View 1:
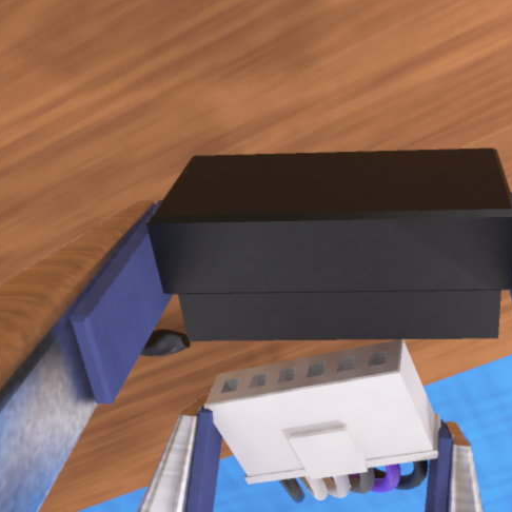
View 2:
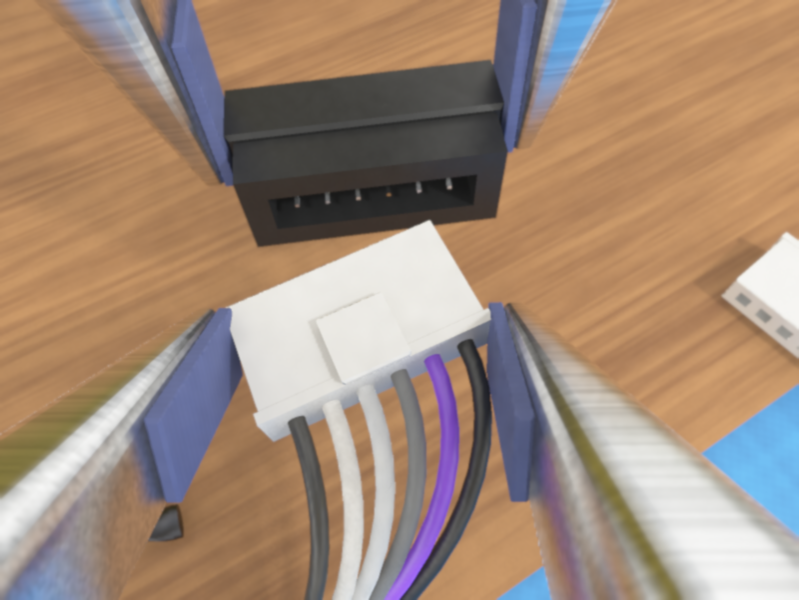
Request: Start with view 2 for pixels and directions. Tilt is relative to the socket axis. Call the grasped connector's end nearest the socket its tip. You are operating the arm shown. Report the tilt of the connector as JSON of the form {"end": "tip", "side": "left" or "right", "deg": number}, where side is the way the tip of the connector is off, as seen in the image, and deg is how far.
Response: {"end": "tip", "side": "left", "deg": 17}
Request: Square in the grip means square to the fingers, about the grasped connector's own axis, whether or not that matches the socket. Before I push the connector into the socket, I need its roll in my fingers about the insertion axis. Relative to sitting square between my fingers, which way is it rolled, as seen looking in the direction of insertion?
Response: Counterclockwise
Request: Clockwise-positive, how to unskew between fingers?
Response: +3°
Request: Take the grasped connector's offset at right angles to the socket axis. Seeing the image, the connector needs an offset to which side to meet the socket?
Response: The right
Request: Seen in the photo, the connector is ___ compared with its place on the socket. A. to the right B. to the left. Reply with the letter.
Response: B
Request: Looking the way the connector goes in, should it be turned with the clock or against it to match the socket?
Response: With it
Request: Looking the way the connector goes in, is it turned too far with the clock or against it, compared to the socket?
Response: Against it
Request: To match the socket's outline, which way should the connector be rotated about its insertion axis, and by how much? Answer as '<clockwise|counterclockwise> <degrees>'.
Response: clockwise 4
